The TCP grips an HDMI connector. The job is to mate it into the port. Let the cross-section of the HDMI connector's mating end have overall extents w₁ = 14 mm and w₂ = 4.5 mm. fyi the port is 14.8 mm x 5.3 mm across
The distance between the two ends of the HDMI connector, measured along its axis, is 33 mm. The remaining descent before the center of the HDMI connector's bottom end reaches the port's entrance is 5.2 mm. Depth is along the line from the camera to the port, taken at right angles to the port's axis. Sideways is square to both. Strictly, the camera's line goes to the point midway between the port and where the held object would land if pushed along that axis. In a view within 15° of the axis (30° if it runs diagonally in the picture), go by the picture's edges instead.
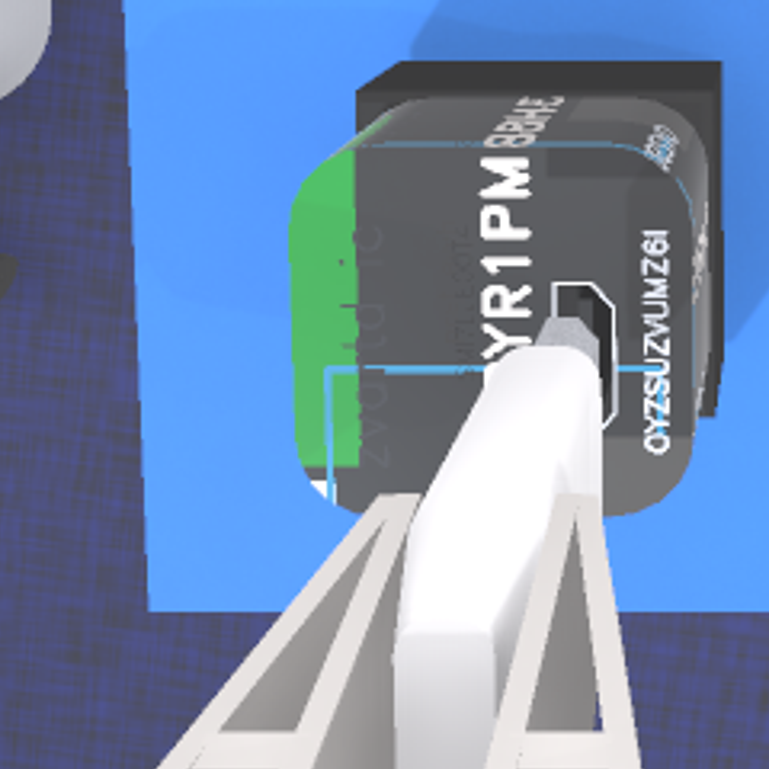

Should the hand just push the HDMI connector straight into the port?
Yes. It's lined up and straight, so push it straight in.
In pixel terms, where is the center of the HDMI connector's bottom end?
[574, 392]
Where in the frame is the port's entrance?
[584, 360]
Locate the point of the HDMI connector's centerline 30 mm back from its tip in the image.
[460, 685]
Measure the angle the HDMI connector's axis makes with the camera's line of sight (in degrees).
33°
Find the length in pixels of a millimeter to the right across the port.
10.6
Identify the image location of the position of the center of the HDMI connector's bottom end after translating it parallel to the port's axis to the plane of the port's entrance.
[586, 360]
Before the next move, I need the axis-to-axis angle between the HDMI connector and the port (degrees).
0°
